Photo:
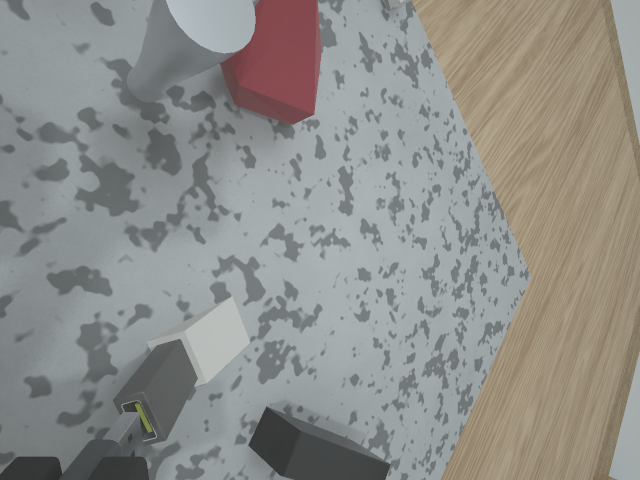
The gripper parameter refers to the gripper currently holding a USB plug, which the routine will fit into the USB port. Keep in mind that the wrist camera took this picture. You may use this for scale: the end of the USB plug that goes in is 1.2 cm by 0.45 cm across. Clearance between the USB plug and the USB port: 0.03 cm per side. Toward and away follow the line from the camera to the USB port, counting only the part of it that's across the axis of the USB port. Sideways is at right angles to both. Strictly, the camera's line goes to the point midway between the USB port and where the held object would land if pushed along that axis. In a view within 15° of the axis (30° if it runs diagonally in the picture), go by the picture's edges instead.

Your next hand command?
Turn the USB plug 16.7° counterclockwise, as seen from its back end. Then push it straight in.

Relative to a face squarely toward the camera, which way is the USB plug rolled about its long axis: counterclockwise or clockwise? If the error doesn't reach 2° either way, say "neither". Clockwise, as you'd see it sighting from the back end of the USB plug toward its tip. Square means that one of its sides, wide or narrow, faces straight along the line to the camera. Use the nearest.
counterclockwise

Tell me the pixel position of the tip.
(133, 430)

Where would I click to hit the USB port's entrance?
(139, 421)

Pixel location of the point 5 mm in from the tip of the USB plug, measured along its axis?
(124, 444)

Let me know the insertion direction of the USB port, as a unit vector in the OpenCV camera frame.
[0.00, -0.25, 0.97]

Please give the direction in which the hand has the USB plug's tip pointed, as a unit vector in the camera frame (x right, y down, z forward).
[0.03, -0.25, 0.97]

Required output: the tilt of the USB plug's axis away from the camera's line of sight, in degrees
47.3

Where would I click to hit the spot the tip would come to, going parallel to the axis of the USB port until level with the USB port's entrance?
(140, 420)

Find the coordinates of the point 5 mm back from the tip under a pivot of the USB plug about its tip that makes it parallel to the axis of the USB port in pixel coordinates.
(124, 444)
